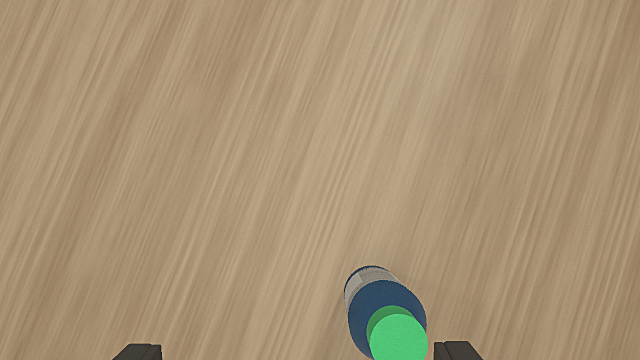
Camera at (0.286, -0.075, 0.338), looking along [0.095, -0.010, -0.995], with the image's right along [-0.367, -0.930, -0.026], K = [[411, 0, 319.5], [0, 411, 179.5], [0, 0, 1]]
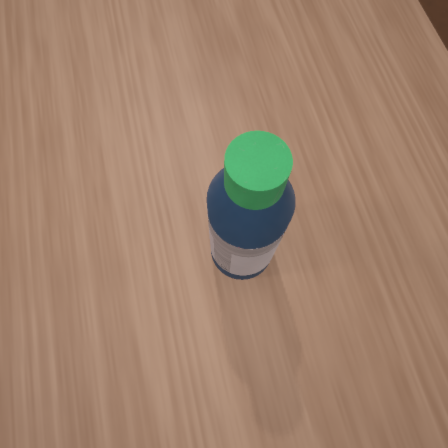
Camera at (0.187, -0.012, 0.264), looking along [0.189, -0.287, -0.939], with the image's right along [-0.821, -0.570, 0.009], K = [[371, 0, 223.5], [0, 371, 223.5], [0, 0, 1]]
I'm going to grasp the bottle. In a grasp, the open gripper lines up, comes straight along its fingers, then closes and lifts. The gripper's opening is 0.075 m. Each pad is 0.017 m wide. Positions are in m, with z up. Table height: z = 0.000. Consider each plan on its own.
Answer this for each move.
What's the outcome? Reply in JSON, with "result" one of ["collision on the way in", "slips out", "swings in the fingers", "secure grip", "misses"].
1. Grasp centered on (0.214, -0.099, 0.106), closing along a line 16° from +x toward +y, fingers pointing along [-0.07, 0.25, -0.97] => {"result": "slips out"}
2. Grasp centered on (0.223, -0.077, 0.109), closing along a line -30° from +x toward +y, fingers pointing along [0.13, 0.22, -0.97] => {"result": "secure grip"}
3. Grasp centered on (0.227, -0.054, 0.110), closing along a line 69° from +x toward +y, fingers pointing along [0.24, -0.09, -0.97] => {"result": "collision on the way in"}
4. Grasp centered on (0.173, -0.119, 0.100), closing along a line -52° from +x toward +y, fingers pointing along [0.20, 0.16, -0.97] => {"result": "misses"}
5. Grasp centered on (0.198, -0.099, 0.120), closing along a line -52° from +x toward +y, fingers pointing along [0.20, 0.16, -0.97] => {"result": "misses"}
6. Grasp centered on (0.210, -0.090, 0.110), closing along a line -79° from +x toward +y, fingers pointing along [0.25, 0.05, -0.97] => {"result": "secure grip"}
